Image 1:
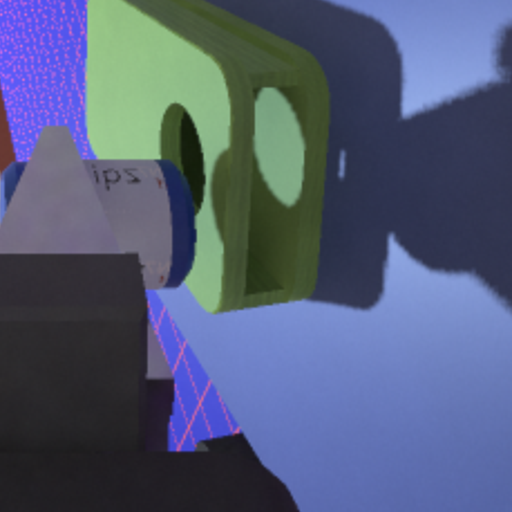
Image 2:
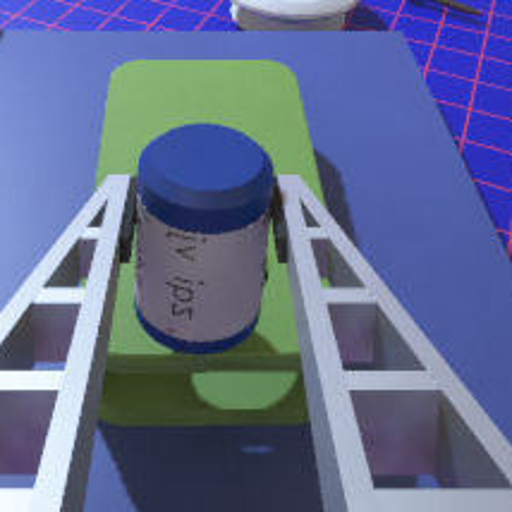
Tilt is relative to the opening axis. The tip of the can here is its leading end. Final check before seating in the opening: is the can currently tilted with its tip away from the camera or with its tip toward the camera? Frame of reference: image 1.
It is tilted with its tip 4.5° toward the camera.
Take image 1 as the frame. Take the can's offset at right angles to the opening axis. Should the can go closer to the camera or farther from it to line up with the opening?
Farther
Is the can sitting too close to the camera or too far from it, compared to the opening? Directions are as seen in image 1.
Too close
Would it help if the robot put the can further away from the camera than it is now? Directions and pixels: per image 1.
Yes
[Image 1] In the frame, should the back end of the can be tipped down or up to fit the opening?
down
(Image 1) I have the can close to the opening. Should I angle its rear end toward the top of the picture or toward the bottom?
Bottom
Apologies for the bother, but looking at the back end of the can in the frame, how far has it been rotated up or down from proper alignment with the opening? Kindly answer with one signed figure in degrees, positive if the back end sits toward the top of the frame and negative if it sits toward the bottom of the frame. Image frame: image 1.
+4.7°
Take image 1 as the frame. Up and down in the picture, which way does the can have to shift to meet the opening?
Up
